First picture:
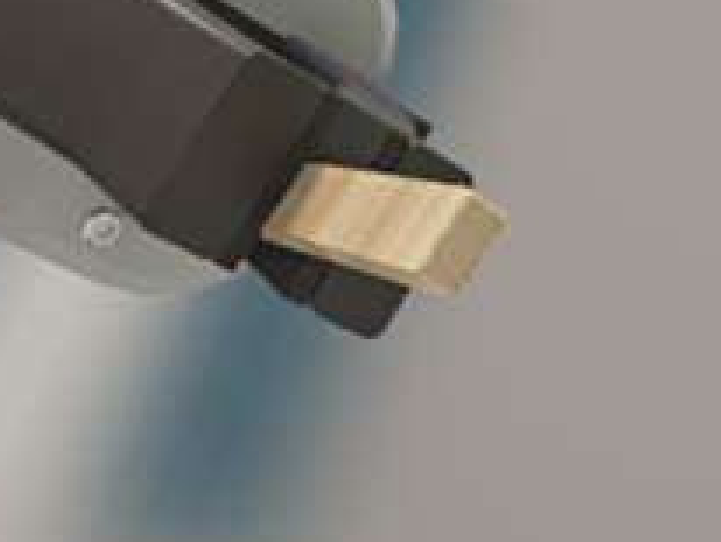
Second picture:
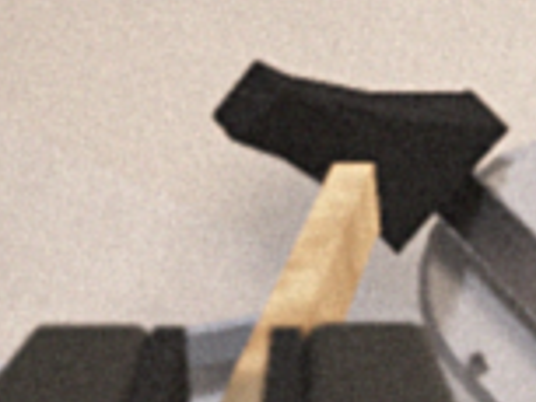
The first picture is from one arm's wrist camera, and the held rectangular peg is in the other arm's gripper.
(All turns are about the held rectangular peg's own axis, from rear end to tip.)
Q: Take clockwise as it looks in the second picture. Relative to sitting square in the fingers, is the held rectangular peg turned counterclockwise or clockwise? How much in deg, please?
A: Counterclockwise, 7°
